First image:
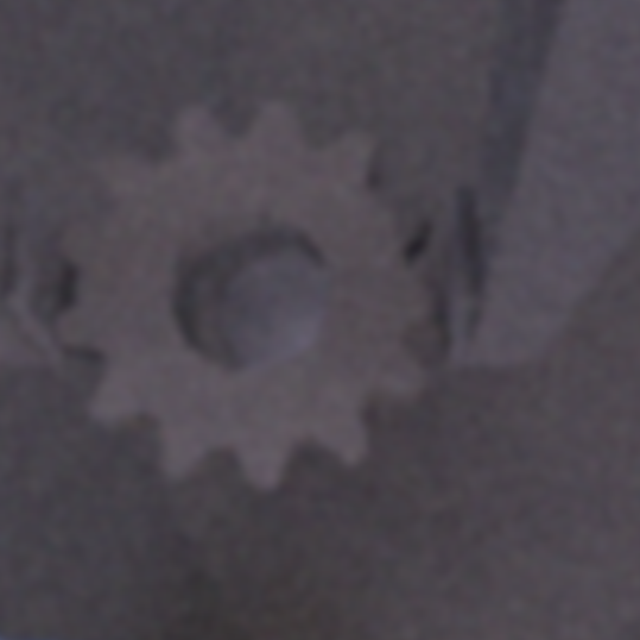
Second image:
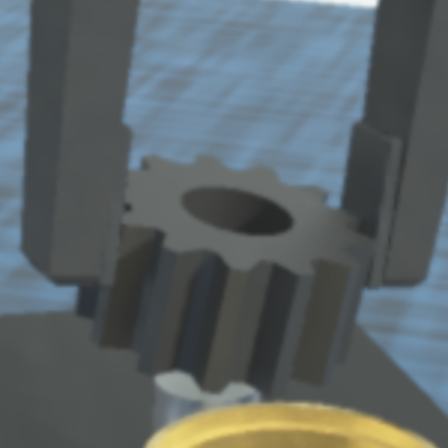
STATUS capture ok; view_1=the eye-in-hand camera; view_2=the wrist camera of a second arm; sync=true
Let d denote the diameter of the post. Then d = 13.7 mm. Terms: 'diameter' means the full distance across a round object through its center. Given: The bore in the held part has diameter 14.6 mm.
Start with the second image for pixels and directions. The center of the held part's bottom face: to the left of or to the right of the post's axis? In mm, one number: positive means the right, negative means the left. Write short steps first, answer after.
Leading end at (210,328), post at (208,379)
Gap along the axis ≈ 8.0 mm
Pushed straight on, it lands at (207,385)
Its miss has a component of 0.1 px to the left
Scale that way ≈ 7.69 px/mm
Offset = 0.1 / 7.69 = 0.0 mm
Final answer: 0.0
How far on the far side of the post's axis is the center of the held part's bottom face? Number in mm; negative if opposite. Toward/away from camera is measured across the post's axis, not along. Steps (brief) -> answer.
The second image: leading end at (210,328), post at (208,379)
The first image: leading end at (264,313), post at (285,315)
Let g be the gap along the axis, d the offset away from the second image's camera, and s the offset to the right in the second image
s ≈ 0.0 mm
In the second image it looks 6.5 mm out along the axis: 0.92 g + 0.4 d = 6.5
In the first image it looks -1.7 mm across the axis (right is positive): 0.86 d + 0.5 s = -1.7
Solving: g = 7.9 mm, d = -2.0 mm
Final answer: -2.0
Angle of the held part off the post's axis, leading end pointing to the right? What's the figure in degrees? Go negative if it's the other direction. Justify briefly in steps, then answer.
Leading end at (210,328)
10 mm back along its center line: (226,258)
If it were straight, that would be at (214,255)
The difference has a component of 12.3 px to the right
At about 7.9 px/mm, that's 12.3 / 7.9 = 1.6 mm
Its top leans asin(1.6 / 10) = 9° that way, so its leading end points to the left
Final answer: -9
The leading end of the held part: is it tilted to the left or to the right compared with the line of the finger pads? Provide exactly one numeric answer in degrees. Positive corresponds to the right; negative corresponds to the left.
0
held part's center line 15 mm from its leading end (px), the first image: (251,293)
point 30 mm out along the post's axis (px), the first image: (225,232)
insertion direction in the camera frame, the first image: [0.11, 0.20, 0.97]
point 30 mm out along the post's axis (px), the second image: (219,160)
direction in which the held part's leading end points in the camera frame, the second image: [-0.21, 0.91, 0.37]
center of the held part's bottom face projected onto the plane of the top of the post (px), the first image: (278,331)
